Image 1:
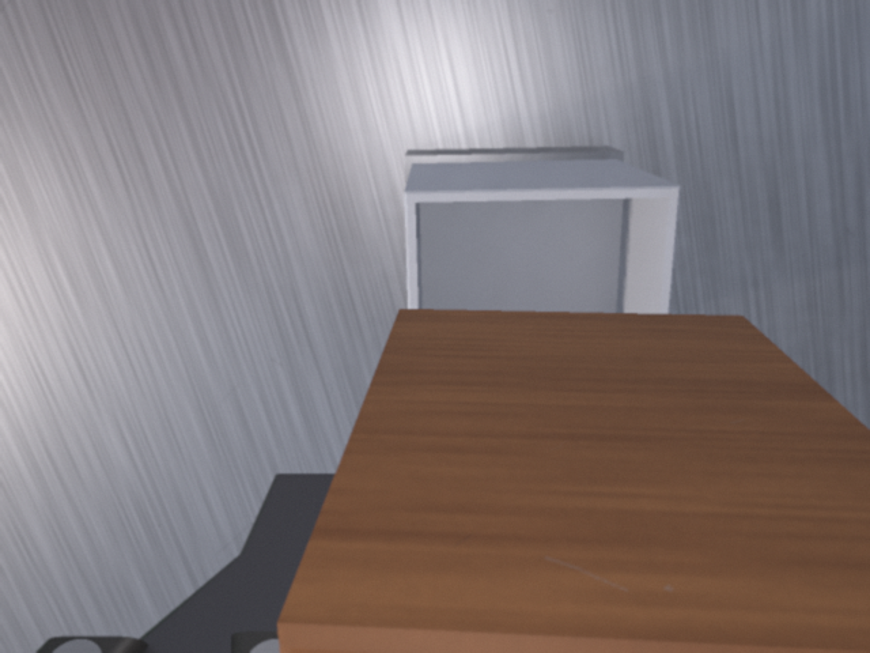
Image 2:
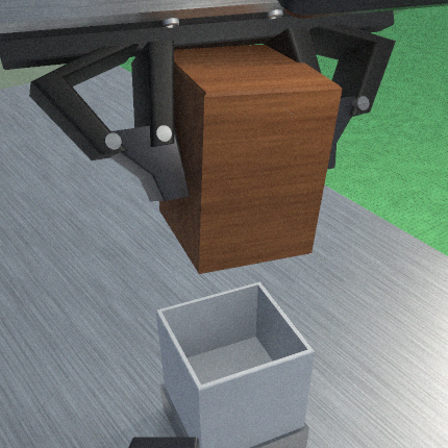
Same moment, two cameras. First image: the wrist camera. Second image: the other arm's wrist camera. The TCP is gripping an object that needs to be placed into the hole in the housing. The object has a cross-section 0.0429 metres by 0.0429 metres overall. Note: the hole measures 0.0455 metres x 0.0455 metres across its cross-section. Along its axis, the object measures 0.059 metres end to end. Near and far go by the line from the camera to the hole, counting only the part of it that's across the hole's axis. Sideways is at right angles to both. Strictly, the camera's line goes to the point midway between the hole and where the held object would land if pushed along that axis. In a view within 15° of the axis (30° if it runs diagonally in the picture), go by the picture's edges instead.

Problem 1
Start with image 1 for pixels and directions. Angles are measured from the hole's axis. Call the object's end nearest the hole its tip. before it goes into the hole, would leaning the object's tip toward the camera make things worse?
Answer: no
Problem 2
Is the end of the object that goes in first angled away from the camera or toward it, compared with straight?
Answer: away
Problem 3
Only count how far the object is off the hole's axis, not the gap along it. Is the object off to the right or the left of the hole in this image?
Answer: The left
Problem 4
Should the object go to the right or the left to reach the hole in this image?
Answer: The right
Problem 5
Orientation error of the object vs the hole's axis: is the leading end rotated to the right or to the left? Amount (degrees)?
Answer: right, 4°
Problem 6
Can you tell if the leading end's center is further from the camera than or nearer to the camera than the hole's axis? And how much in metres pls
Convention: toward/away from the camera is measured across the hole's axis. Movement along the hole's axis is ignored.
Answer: further, 0.0046 m
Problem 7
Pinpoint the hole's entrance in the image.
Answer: (538, 320)
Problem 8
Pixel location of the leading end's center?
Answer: (558, 460)
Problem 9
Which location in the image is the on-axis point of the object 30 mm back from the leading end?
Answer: (587, 611)
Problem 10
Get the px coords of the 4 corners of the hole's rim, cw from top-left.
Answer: (415, 202), (669, 197), (650, 427), (421, 431)
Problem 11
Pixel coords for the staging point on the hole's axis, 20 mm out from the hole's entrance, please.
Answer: (555, 358)
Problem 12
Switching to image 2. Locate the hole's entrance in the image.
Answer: (232, 329)
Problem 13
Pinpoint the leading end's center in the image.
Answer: (233, 233)
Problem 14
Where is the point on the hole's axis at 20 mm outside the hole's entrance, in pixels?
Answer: (232, 291)
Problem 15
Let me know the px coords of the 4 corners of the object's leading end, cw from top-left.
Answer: (162, 213), (259, 199), (308, 254), (200, 274)
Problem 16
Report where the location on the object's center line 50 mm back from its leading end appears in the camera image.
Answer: (243, 95)
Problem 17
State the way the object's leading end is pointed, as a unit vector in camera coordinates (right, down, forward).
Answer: [-0.10, 0.76, 0.64]
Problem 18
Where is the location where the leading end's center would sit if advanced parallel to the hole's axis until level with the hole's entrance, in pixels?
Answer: (232, 319)
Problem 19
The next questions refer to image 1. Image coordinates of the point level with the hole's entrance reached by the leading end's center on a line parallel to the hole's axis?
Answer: (522, 351)
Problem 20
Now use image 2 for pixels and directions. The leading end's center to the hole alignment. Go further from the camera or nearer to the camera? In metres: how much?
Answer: nearer, 0.0067 m
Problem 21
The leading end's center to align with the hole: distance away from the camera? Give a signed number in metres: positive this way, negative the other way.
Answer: -0.0067
